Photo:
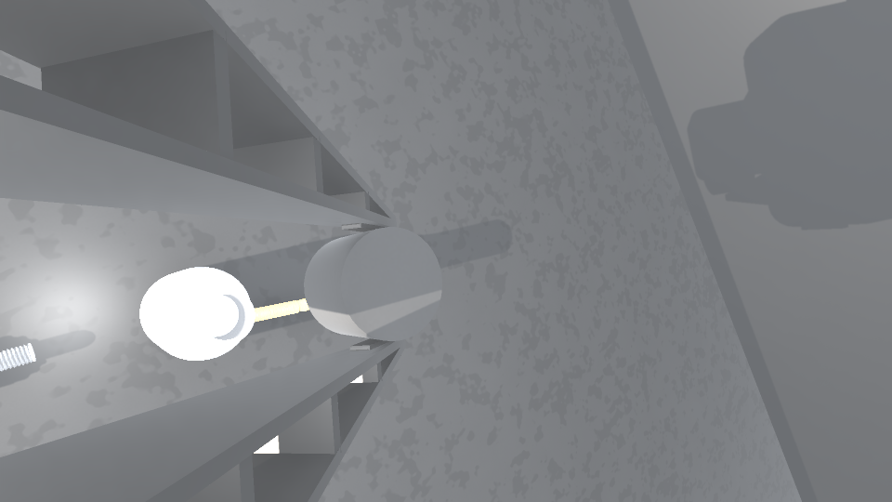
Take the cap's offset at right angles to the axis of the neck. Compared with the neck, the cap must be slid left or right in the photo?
Left

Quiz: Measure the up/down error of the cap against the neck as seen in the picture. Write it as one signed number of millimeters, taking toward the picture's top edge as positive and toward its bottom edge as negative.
+9 mm

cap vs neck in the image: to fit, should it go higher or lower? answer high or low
low
